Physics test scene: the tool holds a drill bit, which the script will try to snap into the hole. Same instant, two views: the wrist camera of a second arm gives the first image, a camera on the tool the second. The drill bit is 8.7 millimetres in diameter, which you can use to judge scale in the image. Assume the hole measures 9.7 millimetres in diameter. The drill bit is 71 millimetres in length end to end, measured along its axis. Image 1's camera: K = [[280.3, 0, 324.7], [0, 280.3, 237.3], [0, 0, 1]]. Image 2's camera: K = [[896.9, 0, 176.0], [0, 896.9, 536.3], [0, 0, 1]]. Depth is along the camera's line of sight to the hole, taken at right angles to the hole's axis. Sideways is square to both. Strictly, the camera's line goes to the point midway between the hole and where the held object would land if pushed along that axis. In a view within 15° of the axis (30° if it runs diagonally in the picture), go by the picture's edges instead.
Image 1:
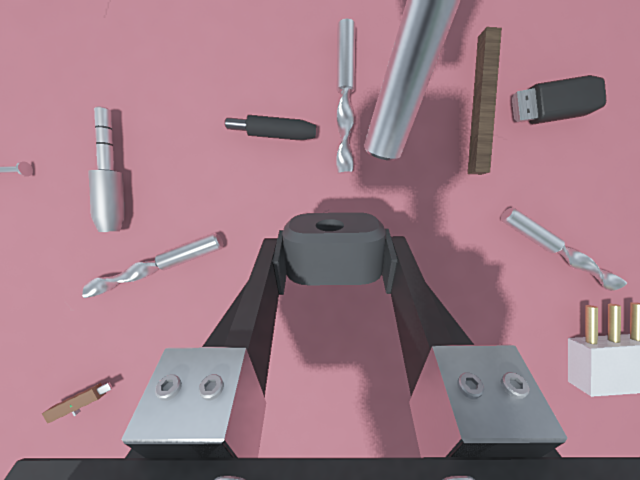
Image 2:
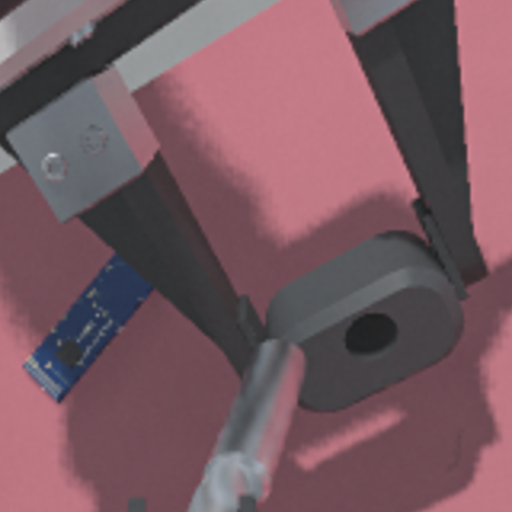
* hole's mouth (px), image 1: (329, 225)
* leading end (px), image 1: (380, 154)
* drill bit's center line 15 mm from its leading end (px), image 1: (405, 82)
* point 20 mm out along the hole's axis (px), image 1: (329, 165)
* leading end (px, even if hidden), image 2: (279, 363)
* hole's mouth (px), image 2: (371, 337)
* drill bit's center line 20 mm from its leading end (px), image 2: (253, 434)
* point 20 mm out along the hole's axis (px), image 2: (393, 395)
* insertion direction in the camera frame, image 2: [-0.02, -0.66, 0.76]
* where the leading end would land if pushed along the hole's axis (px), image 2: (263, 284)
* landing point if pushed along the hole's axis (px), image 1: (373, 254)
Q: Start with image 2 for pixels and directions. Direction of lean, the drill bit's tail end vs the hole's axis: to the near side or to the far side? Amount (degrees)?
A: 6 degrees to the near side
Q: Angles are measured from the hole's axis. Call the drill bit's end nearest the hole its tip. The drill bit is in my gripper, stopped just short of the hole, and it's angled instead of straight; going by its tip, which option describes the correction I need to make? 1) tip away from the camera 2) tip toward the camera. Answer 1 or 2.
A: 2
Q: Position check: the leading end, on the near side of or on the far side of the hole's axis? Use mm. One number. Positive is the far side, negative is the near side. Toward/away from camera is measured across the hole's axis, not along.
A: -16.9
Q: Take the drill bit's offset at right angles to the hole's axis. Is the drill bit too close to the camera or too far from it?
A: Too close
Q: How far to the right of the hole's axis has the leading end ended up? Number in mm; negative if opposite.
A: -15.4
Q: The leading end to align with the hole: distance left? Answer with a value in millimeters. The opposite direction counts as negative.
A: -15.4
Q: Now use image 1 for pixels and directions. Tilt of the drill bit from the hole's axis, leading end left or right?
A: left
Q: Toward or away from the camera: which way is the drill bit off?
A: Toward the camera
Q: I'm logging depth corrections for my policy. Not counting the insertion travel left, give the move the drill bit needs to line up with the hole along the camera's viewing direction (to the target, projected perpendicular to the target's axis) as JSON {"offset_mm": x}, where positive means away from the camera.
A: {"offset_mm": 18.5}
